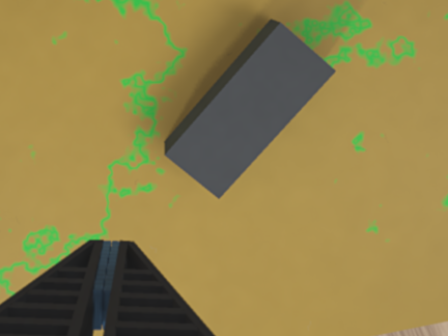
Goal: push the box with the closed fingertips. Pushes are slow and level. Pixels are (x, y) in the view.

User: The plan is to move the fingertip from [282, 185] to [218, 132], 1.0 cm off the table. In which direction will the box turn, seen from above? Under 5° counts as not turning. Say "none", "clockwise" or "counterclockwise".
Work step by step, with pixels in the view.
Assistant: In the view, it goes mostly left.
The center of mass is at [245, 108].
The push's line passes below the center of mass.
Pushing left, below the center of mass, turns it clockwise.
Answer: clockwise
